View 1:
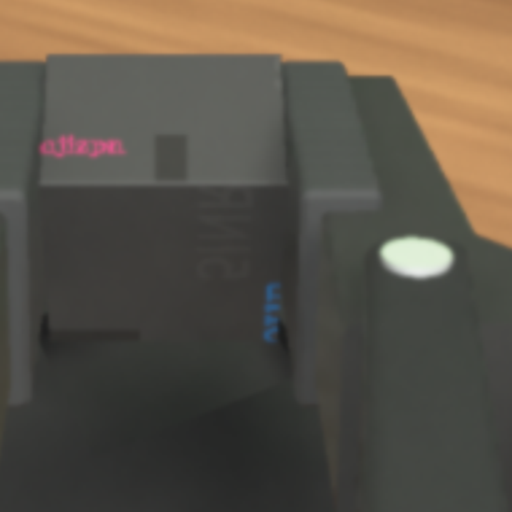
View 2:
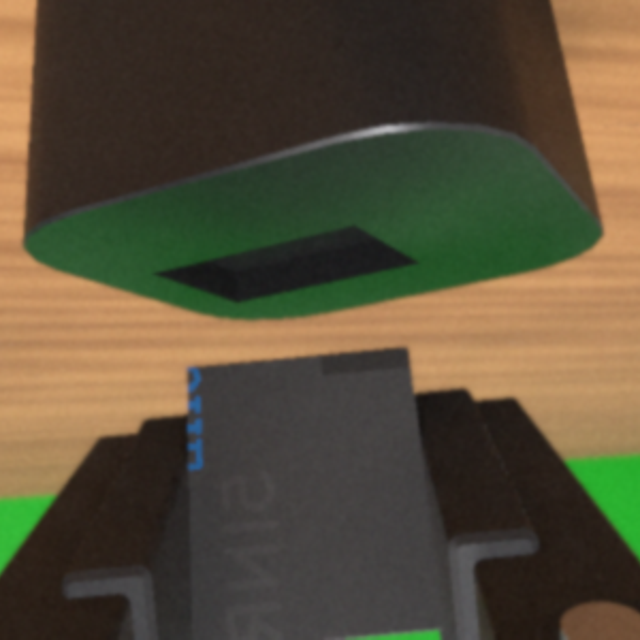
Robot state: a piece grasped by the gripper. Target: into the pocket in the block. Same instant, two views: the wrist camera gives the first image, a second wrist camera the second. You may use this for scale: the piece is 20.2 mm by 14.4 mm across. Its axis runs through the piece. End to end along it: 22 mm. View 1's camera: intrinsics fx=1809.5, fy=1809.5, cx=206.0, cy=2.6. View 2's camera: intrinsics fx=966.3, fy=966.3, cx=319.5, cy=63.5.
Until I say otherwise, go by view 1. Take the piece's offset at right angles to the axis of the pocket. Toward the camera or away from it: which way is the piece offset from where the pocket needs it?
Away
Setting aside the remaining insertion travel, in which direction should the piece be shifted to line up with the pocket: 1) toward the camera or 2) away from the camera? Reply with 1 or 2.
1
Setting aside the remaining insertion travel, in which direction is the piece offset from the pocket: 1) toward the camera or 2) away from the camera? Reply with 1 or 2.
2
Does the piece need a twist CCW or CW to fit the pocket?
It needs a 24.2° twist CCW.
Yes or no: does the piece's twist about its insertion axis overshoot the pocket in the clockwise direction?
Yes
